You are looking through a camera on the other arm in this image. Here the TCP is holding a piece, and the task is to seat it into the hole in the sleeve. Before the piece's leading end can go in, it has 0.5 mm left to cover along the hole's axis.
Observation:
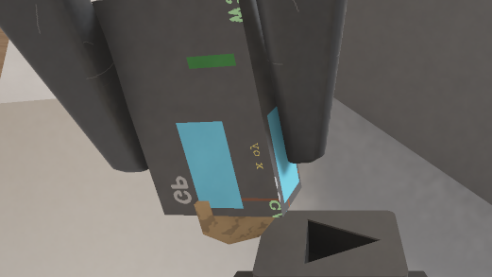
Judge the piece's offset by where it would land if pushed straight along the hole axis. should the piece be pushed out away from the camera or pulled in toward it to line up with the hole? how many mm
pulled in toward the camera, 2.2 mm
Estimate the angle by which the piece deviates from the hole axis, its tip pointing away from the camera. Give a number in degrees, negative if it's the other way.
+1
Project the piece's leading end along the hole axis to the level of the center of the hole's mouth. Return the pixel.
(243, 238)
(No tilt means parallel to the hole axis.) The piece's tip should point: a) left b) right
a
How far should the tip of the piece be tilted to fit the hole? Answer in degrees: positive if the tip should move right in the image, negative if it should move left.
-7°
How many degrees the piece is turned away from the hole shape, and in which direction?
15° clockwise
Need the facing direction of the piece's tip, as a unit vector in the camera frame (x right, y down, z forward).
[0.13, 0.85, 0.51]
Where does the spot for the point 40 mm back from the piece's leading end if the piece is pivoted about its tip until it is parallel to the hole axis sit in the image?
(221, 11)
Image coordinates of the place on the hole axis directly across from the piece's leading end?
(330, 237)
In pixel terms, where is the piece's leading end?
(243, 236)
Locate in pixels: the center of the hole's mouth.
(330, 239)
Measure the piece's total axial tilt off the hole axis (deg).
8°
